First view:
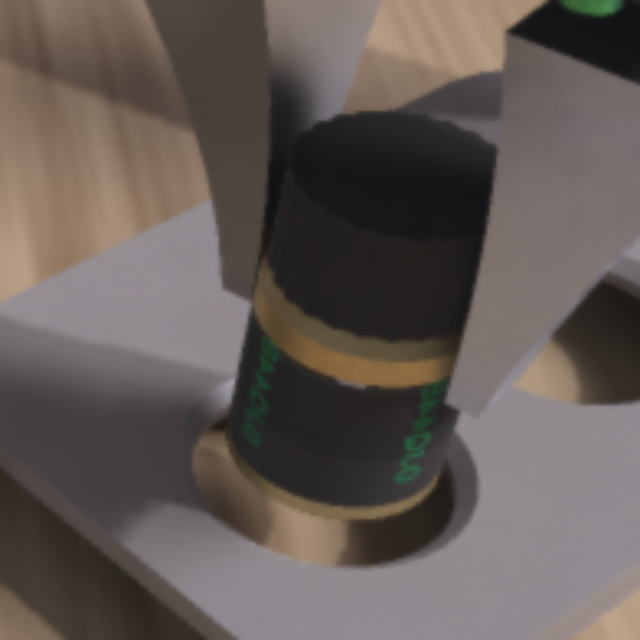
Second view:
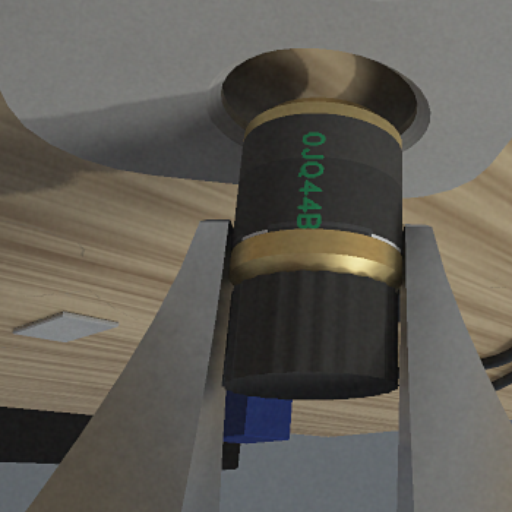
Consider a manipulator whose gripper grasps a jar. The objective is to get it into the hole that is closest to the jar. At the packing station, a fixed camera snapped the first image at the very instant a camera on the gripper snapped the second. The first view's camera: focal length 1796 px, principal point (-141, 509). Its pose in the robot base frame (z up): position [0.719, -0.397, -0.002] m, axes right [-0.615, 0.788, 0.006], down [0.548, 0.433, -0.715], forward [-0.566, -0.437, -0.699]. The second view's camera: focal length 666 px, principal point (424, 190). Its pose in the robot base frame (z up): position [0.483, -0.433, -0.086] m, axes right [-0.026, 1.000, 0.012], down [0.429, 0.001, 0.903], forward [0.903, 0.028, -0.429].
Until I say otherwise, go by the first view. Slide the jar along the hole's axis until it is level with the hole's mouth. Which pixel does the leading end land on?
(325, 471)
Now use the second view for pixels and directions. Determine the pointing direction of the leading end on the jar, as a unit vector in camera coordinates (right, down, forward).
[-0.02, -0.90, 0.43]
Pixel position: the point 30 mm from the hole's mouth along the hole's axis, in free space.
(307, 311)
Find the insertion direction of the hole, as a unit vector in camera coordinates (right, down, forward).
[-0.01, -0.90, 0.43]
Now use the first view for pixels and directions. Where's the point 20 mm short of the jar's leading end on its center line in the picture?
(366, 316)
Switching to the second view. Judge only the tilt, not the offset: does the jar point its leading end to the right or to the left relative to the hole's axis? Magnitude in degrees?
0 degrees
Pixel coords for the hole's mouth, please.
(320, 116)
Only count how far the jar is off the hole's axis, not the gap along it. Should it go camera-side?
Yes.
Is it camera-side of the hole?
No.
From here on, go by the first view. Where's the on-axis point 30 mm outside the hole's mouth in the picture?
(382, 243)
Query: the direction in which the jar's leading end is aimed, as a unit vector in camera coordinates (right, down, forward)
[-0.01, 0.71, 0.70]
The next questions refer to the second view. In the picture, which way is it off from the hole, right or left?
right
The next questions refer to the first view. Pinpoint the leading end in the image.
(328, 458)
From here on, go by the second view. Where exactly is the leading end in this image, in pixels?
(324, 132)
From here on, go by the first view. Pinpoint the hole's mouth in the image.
(326, 462)
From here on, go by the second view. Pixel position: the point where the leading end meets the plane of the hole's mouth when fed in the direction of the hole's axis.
(325, 121)
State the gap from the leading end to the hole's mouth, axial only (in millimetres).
2
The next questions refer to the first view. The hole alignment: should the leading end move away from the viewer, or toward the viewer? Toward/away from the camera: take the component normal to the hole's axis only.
away
